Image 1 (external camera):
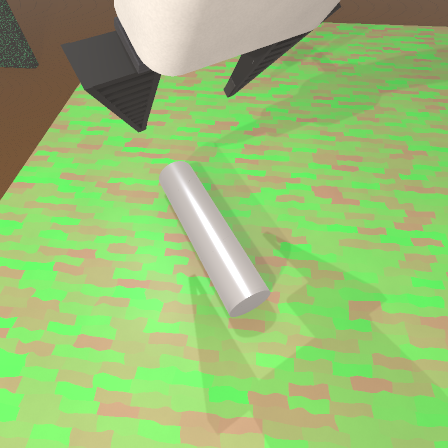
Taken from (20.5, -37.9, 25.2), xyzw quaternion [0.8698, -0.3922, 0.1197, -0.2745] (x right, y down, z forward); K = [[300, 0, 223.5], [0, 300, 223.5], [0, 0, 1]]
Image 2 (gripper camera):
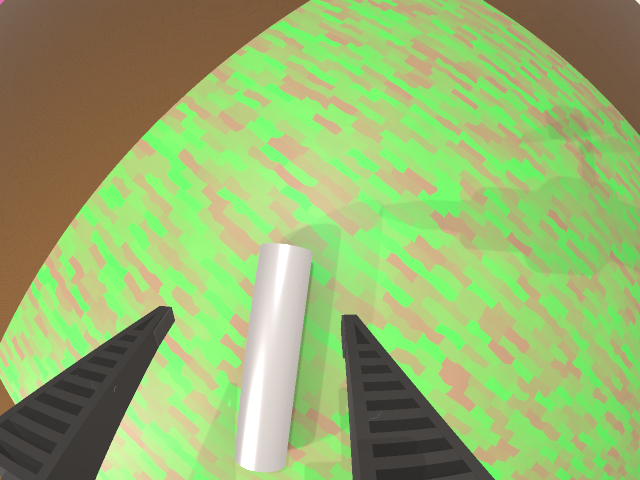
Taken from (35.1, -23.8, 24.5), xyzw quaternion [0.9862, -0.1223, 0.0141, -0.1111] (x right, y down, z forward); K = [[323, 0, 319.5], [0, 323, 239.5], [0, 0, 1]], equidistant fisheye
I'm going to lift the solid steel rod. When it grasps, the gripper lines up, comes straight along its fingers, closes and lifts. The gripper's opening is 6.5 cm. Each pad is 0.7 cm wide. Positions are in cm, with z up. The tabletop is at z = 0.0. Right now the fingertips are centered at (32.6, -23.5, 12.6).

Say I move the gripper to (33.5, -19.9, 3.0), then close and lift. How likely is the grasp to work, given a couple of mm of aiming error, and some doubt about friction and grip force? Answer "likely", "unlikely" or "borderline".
unlikely

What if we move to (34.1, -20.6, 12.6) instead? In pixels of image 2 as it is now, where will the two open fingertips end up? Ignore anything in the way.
(196, 234) and (360, 236)

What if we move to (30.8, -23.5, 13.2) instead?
(128, 320) and (291, 333)

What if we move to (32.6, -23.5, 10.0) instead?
(196, 314) and (337, 320)

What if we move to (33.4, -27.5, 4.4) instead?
(256, 373) and (361, 376)
